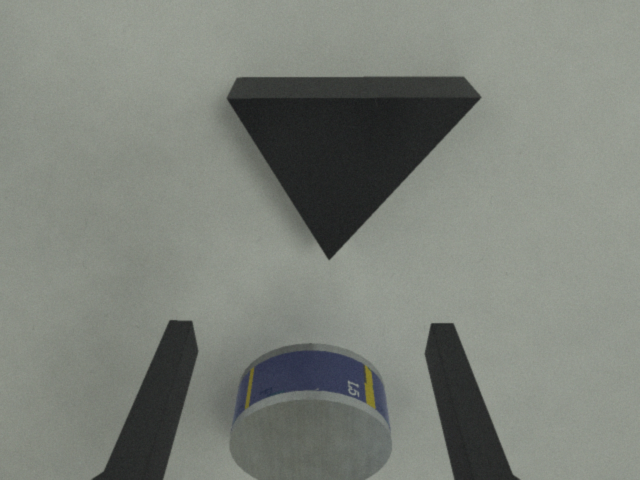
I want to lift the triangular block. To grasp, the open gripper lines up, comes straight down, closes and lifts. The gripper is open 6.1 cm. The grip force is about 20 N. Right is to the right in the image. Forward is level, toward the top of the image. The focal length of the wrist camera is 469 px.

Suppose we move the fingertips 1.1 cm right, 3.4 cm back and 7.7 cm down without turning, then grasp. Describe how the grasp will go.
The fingers miss it, and close on air.
